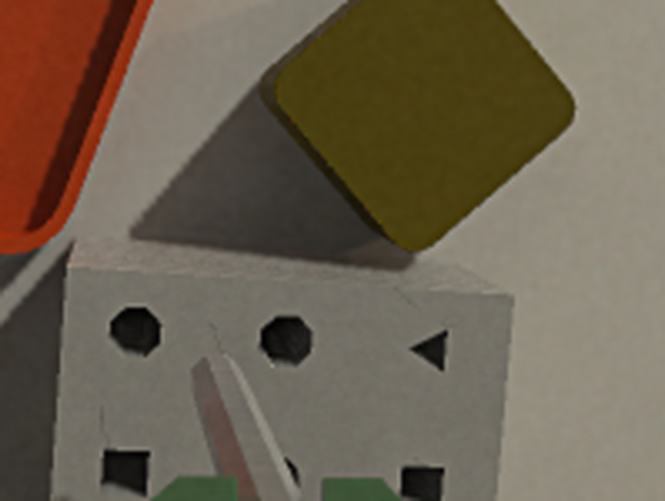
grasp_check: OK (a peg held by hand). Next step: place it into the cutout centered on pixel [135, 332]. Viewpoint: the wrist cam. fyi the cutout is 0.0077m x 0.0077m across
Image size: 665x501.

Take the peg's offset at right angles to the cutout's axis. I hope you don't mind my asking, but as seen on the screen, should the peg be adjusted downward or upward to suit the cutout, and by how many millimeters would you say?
Upward, 2.3 mm
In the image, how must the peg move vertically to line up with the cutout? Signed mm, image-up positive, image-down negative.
+2.3 mm
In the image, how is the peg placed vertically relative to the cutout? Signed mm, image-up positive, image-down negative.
-2.3 mm
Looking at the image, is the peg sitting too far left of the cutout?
No
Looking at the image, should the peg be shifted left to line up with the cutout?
Yes
